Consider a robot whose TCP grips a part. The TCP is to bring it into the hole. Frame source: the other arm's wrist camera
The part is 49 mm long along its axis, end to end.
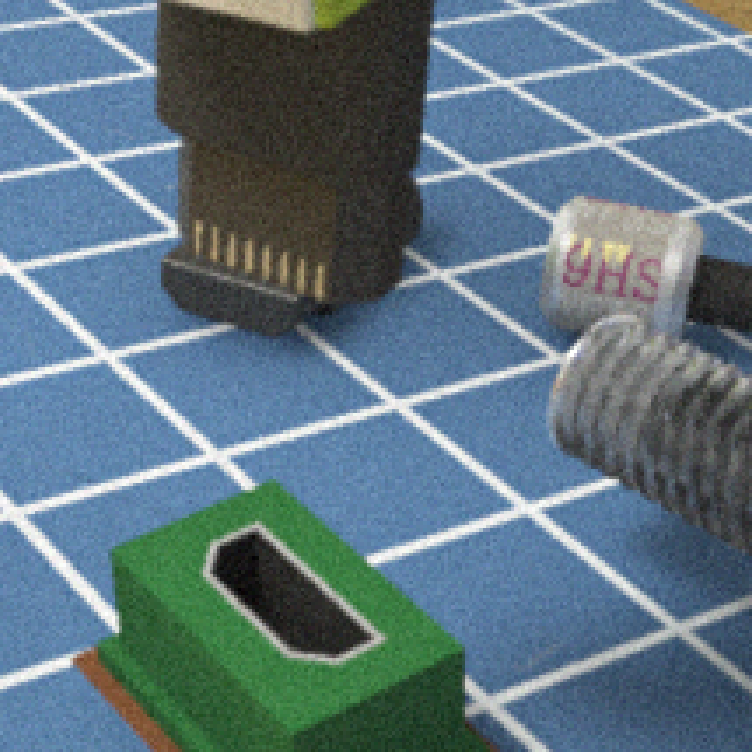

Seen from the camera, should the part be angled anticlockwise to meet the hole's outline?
No
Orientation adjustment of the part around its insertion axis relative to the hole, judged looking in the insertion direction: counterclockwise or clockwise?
clockwise
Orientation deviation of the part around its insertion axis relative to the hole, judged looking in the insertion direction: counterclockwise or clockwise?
counterclockwise
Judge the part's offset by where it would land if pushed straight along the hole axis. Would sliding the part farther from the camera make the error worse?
No
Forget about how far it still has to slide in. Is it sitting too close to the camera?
Yes
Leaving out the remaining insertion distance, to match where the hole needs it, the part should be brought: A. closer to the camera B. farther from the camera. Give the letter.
B
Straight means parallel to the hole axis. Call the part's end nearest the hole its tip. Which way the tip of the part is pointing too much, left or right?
It points too much to the left.
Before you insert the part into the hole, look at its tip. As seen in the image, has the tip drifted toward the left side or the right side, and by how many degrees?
The left side, 5.3 degrees
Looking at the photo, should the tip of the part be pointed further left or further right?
It should be pointed further right.
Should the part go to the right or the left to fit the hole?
It should go to the left.
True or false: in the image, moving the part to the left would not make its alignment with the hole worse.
True
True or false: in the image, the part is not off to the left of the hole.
True
